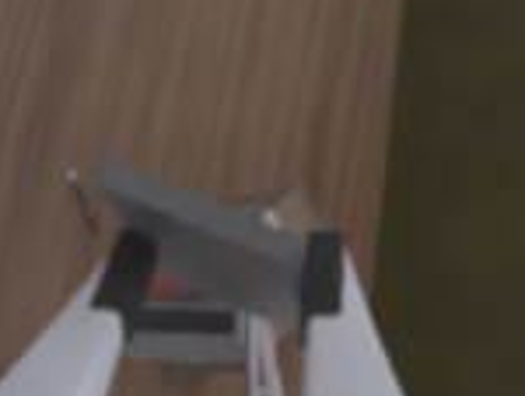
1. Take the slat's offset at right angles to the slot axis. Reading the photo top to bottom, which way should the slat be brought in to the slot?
Toward the bottom
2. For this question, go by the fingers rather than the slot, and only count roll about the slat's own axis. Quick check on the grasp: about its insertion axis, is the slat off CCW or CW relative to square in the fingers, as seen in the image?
CW
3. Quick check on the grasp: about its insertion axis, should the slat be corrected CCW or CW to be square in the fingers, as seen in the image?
CCW
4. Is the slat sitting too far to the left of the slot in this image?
No
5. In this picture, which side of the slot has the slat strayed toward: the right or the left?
It has strayed toward the right.
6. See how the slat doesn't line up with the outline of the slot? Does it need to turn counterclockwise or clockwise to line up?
counterclockwise
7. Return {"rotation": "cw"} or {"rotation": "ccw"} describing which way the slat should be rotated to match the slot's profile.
{"rotation": "ccw"}
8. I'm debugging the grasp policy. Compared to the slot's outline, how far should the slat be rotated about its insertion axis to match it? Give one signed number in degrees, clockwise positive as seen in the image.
-22°
